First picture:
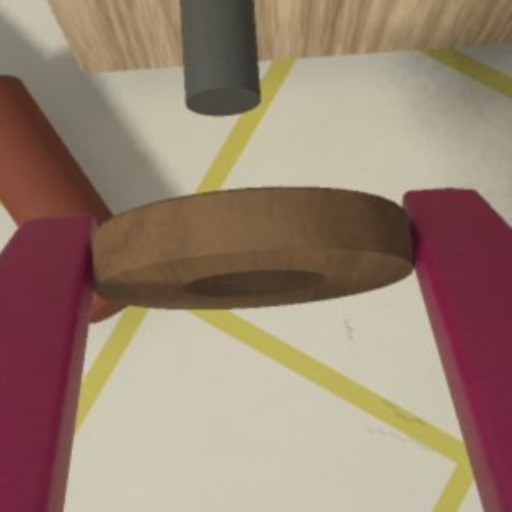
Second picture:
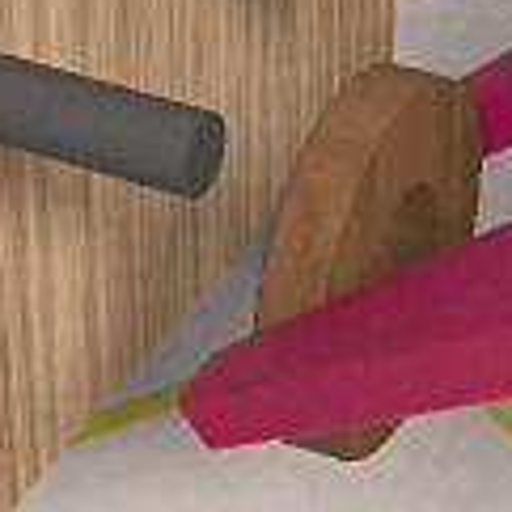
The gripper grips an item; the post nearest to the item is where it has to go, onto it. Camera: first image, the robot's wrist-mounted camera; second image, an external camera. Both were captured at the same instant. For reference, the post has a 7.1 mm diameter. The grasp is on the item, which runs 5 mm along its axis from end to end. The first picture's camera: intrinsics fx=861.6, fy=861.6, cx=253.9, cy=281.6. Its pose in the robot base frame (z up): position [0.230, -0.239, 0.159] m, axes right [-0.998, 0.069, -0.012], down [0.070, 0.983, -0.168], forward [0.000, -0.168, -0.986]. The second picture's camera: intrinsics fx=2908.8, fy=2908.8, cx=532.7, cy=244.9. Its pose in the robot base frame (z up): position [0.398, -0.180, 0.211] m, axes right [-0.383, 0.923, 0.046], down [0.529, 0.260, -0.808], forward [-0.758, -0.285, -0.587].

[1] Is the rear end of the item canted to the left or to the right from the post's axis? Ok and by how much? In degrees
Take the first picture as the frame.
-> 0 degrees
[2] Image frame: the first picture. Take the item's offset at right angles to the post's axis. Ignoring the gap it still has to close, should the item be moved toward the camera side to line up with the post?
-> Yes
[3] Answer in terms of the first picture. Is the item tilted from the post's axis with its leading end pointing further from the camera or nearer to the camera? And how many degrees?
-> Further, 1 degree
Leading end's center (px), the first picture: [250, 231]
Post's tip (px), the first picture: [223, 102]
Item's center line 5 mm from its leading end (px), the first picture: [254, 280]
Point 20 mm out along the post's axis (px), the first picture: [237, 313]
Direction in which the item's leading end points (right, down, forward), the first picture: [-0.07, -0.98, 0.18]
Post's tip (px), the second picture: [204, 156]
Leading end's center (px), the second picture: [340, 253]
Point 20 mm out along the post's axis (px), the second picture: [439, 222]
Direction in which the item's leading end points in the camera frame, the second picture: [-0.92, -0.25, 0.29]
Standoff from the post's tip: 11 mm
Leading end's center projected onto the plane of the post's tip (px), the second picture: [216, 217]
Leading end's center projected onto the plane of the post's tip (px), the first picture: [243, 127]
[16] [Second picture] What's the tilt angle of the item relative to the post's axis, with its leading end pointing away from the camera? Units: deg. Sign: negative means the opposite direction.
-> 0
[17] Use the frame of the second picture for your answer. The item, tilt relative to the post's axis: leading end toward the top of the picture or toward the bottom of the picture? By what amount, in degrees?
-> Down, 1 degree
